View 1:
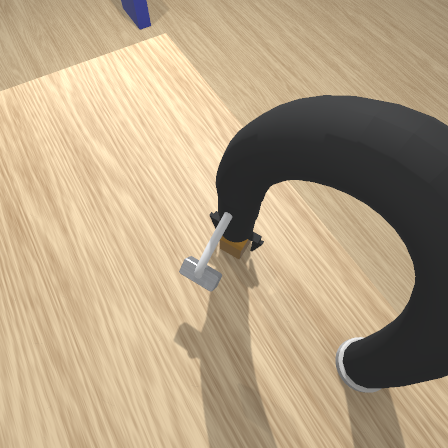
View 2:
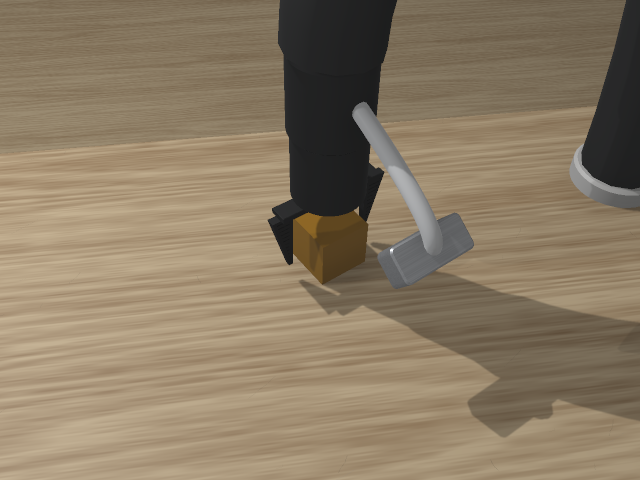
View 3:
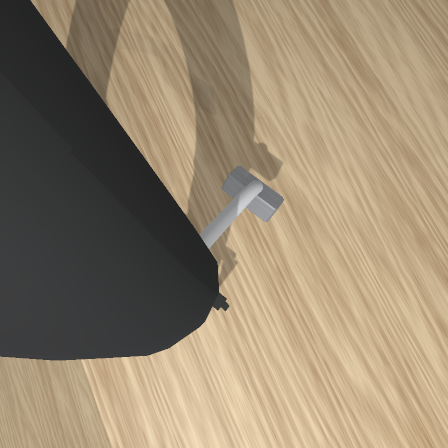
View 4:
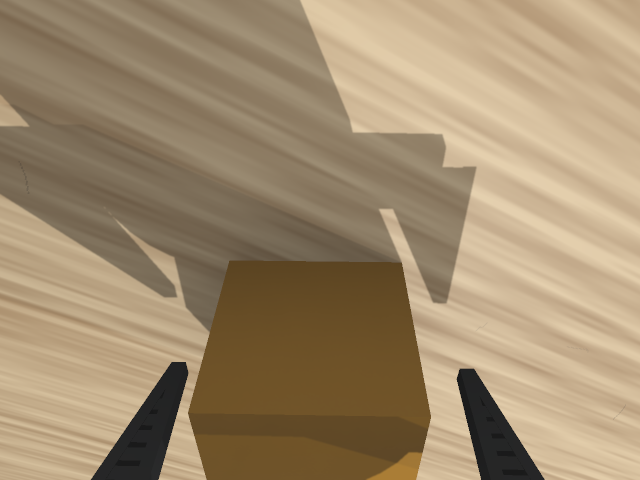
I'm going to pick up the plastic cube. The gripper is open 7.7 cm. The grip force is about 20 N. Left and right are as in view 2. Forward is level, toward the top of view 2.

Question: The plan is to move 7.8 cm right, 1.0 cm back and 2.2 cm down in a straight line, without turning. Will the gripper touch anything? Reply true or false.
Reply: true
